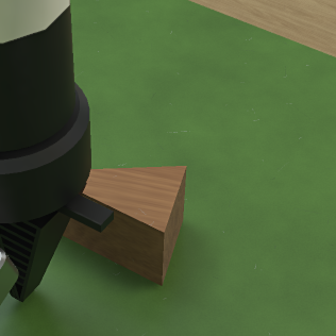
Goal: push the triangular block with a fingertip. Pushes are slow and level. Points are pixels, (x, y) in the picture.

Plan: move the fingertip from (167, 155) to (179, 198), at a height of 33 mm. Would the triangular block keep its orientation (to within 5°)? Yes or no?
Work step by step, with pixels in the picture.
In the picture, it goes mostly down.
The center of mass is at (128, 216). Projected to the push's height, it's at (128, 204).
The push's line passes right of the center of mass.
Pushing down, right of the center of mass, turns it clockwise.
Answer: No
